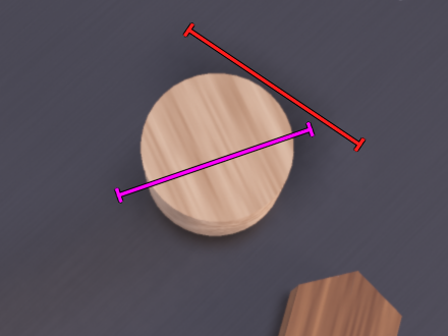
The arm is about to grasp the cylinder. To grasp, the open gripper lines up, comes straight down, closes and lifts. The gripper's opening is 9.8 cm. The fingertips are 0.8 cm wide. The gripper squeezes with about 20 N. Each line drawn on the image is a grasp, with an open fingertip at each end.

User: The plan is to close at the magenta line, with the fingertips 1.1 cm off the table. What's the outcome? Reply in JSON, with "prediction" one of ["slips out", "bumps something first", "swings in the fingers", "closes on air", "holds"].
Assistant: {"prediction": "holds"}
